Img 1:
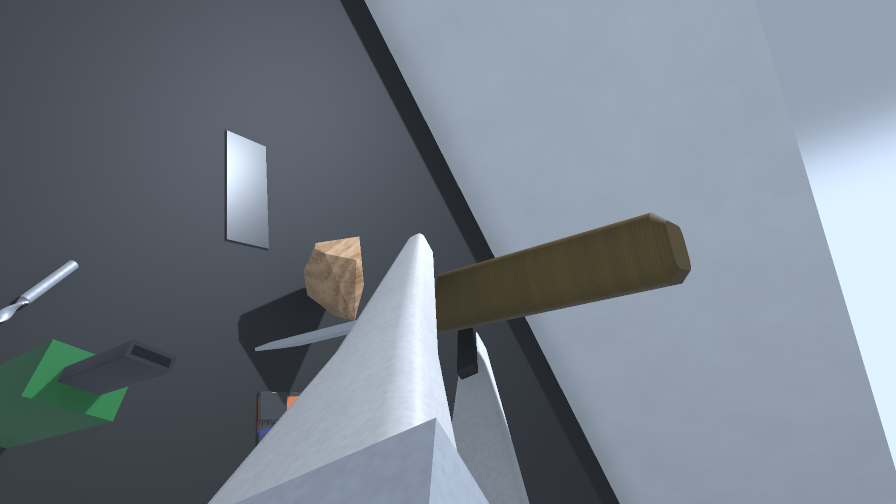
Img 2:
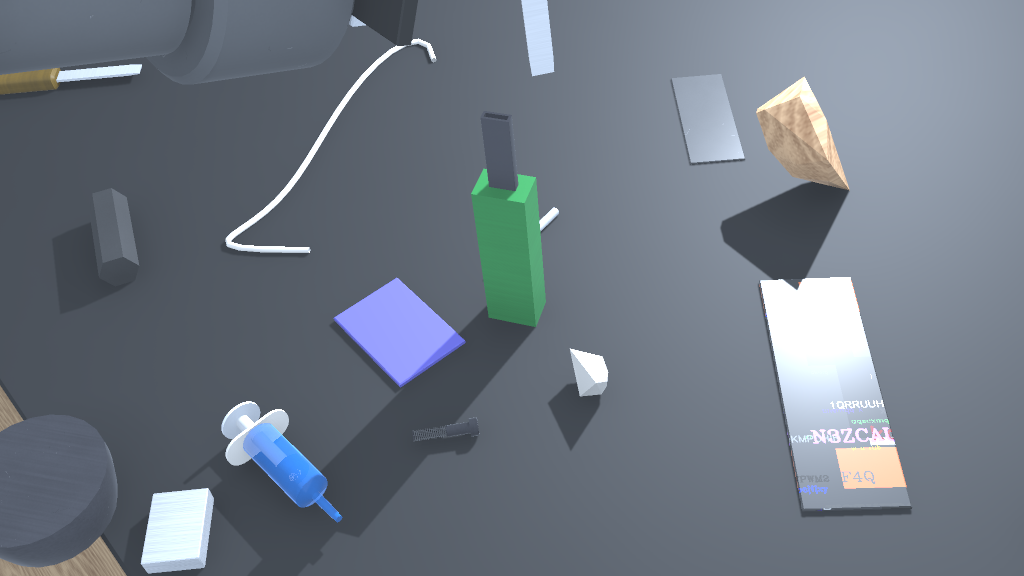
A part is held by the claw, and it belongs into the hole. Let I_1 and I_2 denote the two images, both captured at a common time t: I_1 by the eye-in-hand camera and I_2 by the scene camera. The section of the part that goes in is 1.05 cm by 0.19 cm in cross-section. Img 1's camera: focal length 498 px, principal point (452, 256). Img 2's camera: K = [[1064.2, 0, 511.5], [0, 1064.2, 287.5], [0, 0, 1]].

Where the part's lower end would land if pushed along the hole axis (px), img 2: (545, 113)
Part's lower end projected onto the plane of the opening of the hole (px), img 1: (224, 361)
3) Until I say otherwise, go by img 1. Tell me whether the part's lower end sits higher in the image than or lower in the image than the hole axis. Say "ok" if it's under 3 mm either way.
Lower
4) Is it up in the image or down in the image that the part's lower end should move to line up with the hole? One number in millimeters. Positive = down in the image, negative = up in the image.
-8.5
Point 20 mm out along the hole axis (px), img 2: (492, 81)
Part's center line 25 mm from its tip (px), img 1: (324, 334)
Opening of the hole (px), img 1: (152, 356)
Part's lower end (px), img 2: (543, 73)
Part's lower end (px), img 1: (269, 347)
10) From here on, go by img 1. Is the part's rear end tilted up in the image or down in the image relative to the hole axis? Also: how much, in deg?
Down, 2 deg
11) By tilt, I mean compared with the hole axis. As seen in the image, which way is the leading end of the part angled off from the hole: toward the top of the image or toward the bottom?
top
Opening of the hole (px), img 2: (496, 116)
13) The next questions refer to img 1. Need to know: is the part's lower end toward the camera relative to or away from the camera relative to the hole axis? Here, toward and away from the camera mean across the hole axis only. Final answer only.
Away
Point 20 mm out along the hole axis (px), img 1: (190, 342)
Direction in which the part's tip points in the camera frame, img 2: [0.12, 0.62, 0.77]
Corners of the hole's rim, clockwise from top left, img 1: (134, 344), (172, 359), (168, 368), (130, 353)
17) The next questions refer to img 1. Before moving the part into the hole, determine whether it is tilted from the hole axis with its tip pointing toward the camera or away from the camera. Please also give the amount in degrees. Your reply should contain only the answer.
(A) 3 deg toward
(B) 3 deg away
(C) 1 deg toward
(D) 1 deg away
B
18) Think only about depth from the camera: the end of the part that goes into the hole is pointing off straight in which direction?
Away from the camera
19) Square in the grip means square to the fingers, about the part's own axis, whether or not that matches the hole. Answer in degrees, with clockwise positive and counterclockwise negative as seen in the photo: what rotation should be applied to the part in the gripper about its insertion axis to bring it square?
-32°
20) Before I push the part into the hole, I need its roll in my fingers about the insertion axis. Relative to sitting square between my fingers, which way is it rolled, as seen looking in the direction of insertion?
Clockwise
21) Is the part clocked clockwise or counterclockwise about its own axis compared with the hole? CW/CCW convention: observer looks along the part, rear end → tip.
Counterclockwise
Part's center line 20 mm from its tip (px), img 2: (538, 37)
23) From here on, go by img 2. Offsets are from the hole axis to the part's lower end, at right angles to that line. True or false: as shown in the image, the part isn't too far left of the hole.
True
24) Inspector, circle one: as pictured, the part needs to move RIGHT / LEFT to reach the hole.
Left
